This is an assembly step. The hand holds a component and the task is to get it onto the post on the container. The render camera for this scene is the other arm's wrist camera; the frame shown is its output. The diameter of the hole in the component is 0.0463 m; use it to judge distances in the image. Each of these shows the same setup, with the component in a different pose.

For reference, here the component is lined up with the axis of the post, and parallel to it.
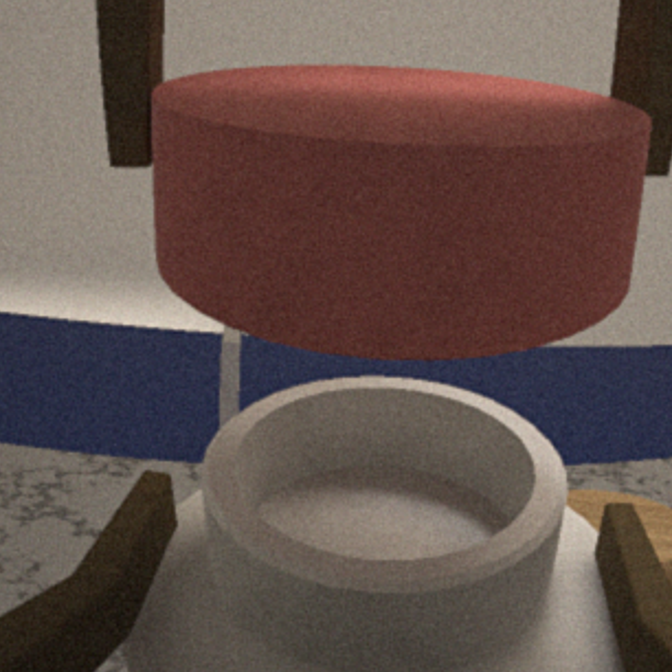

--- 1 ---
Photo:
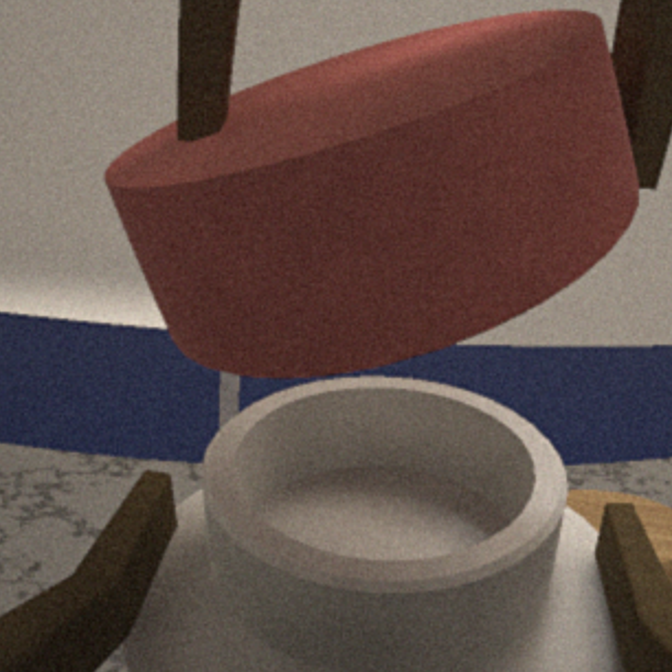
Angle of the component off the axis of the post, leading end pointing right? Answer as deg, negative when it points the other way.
+20
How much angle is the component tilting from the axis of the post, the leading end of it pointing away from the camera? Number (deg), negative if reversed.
+3
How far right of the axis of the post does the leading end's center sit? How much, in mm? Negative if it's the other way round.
+0.3
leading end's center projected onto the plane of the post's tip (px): [387, 471]

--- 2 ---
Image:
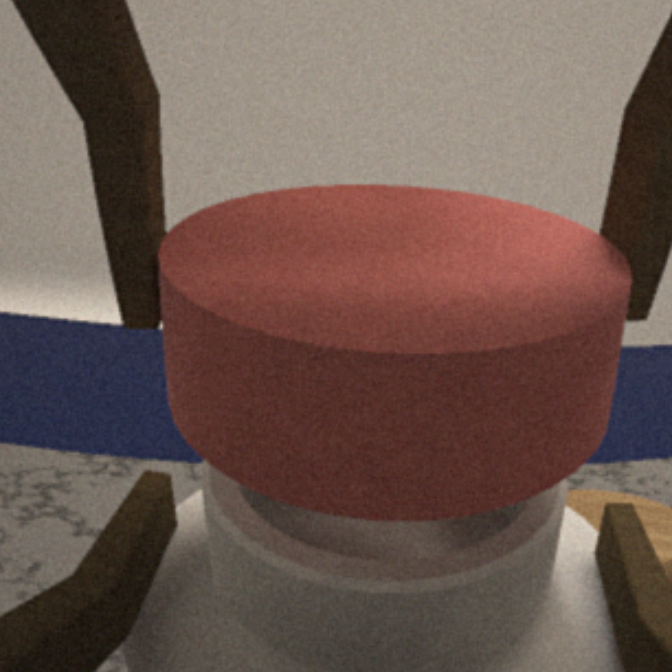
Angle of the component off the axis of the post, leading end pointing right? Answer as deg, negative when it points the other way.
0
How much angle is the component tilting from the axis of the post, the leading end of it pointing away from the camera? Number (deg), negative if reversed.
0
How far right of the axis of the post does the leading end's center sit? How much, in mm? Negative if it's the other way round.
+0.2
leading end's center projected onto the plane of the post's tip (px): [386, 459]

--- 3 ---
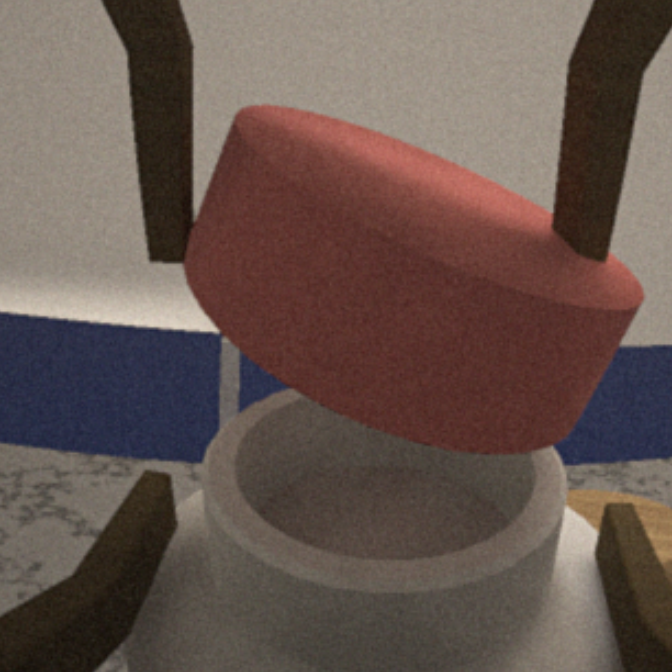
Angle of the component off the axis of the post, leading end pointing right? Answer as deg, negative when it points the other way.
-20
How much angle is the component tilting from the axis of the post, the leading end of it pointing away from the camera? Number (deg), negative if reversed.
-2
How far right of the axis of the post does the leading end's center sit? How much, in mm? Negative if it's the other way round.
-0.5
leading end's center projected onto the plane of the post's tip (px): [381, 434]

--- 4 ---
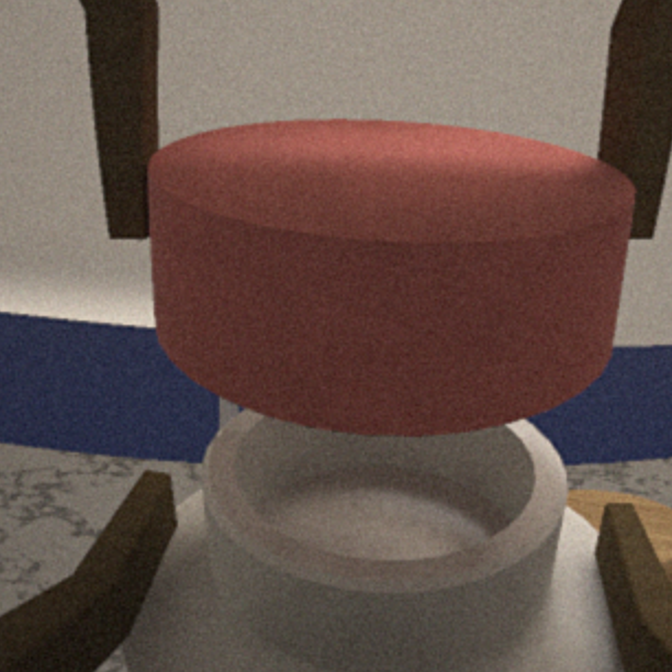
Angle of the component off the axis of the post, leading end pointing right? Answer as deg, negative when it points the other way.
0
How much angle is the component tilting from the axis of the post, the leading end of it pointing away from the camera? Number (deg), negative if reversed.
0
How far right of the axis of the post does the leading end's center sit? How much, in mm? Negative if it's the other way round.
-0.7
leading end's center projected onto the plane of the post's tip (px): [379, 458]

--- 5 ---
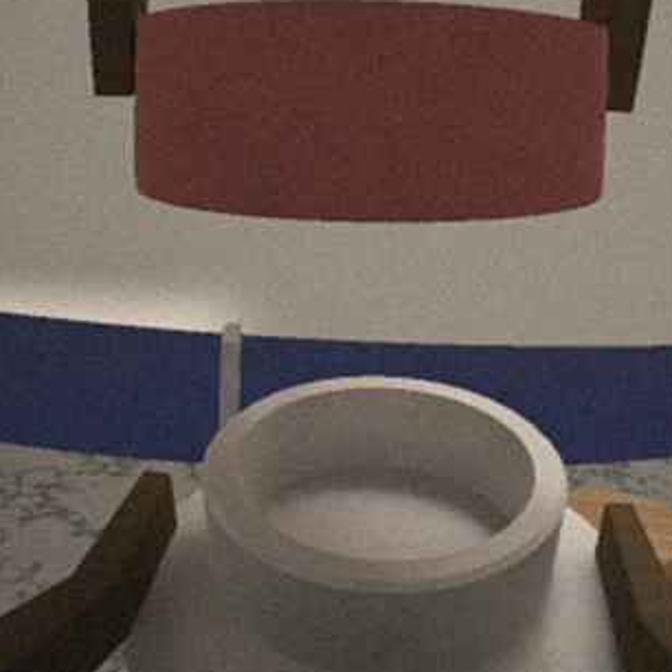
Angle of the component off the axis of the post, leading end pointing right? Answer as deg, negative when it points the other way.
+2
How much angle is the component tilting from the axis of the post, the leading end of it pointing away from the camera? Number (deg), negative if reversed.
-8
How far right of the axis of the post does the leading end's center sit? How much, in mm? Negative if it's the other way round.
-3.1
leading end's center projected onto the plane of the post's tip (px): [360, 444]

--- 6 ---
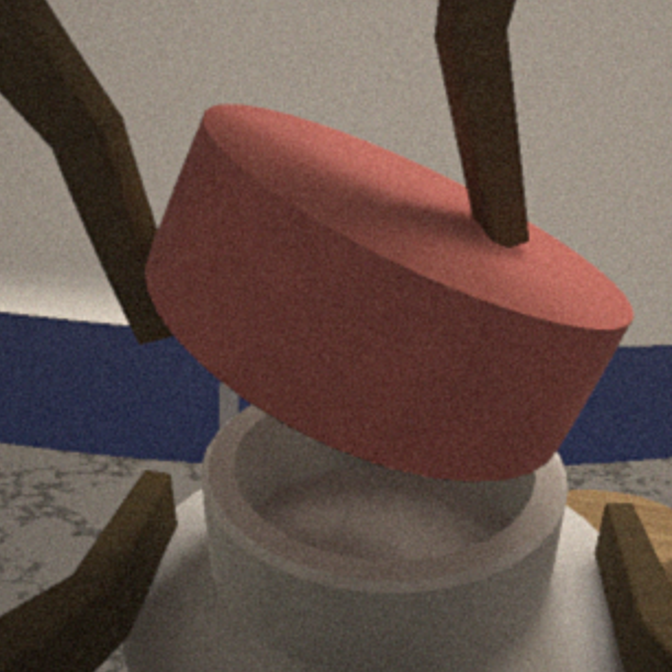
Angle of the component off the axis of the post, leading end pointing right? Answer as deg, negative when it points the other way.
-22
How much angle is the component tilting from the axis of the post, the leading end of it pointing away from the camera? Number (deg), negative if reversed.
-3
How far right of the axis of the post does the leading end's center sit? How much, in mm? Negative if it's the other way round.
-3.5
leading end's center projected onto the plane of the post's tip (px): [356, 457]

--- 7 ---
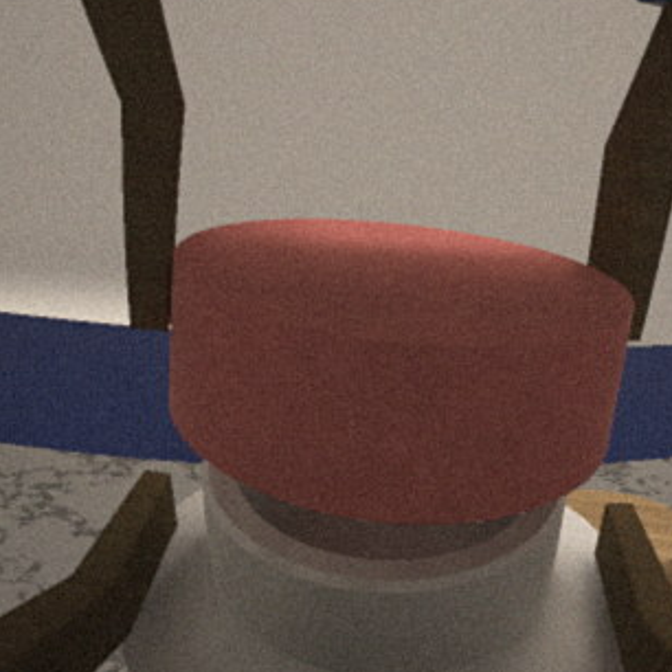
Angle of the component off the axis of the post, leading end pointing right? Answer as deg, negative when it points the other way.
-3
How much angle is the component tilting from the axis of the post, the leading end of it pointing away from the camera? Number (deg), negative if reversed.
-7
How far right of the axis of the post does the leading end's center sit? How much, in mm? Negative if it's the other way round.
+0.3
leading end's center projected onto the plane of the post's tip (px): [387, 463]
